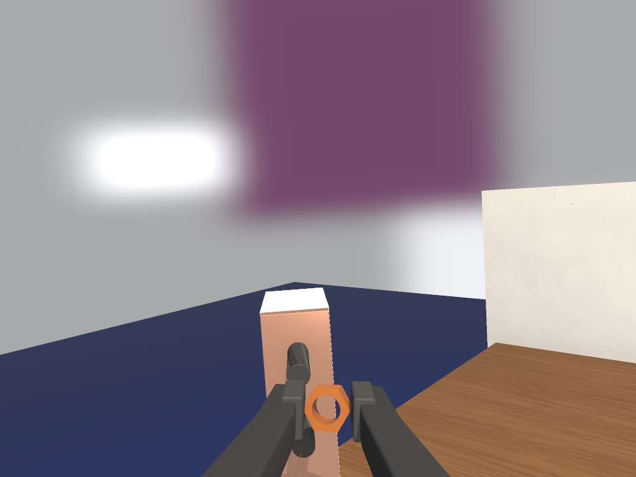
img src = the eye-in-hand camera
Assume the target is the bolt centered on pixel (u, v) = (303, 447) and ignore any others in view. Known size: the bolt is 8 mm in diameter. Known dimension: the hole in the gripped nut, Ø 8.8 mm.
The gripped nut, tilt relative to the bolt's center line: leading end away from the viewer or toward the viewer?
away
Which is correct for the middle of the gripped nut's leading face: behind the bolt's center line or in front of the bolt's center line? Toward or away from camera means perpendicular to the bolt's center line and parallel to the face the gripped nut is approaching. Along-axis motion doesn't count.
in front
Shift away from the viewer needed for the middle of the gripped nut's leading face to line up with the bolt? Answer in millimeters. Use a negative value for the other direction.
15.8
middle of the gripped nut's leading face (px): (329, 404)
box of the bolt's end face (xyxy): [292, 435, 315, 458]
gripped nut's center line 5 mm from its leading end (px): (327, 408)
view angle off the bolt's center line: 27.5°
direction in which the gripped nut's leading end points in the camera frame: [0.19, 0.10, 0.98]
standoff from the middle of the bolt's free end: 5.6 mm
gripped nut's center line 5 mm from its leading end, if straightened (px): (331, 411)
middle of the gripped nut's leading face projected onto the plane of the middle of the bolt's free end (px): (328, 397)
